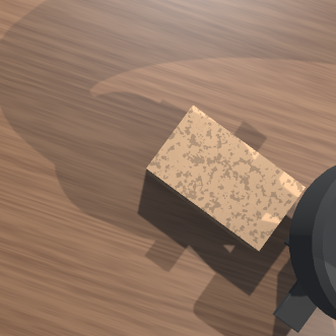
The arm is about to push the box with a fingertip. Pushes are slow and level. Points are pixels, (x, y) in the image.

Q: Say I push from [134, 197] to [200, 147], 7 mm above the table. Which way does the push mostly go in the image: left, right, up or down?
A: right

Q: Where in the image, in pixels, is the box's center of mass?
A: [222, 179]

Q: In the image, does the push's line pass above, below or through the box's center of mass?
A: Above it

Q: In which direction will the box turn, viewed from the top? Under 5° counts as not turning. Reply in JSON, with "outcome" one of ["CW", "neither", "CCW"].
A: {"outcome": "CW"}
